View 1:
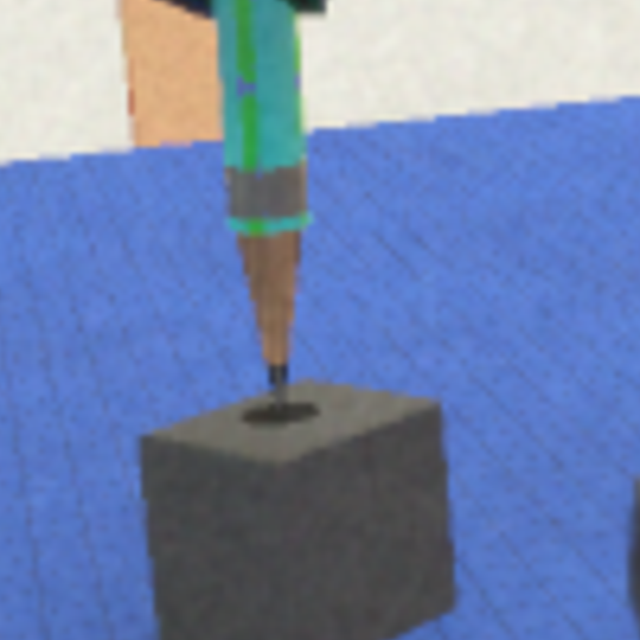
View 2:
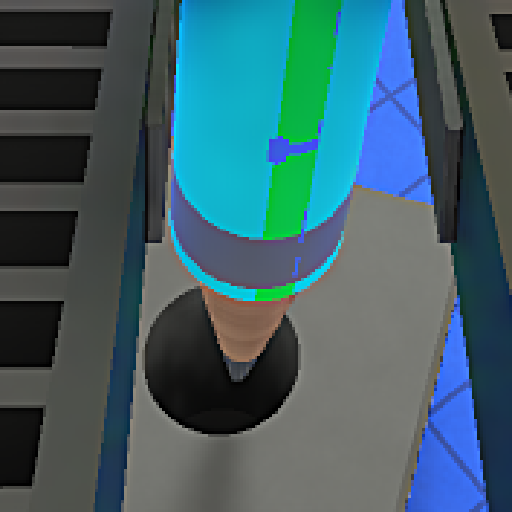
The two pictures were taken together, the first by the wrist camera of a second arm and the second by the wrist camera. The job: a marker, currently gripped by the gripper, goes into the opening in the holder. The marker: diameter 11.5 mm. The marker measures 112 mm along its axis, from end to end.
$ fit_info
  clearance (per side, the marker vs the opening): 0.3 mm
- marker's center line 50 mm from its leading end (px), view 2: (280, 34)
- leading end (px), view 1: (279, 406)
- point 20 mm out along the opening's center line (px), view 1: (267, 279)
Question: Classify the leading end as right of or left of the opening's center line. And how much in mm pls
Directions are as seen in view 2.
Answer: right, 1.2 mm
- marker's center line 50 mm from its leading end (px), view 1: (259, 61)
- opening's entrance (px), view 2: (221, 357)
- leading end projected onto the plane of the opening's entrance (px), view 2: (237, 382)
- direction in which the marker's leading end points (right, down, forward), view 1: [0.04, 0.97, 0.24]
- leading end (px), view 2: (237, 373)
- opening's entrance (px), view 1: (279, 413)
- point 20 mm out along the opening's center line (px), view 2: (223, 245)
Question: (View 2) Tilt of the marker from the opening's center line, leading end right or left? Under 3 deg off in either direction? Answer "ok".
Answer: ok
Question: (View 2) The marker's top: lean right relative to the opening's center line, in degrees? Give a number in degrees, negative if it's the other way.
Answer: +2
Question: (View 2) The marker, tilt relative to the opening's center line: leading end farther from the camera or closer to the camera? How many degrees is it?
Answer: 0 deg
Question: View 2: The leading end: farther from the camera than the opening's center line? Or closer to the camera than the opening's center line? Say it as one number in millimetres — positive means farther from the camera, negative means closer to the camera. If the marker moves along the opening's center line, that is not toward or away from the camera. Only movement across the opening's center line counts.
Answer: -2.0
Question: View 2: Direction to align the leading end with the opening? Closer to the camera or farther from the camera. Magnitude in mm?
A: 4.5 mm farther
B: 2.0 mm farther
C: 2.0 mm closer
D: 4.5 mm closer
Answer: B
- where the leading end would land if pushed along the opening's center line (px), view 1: (280, 418)
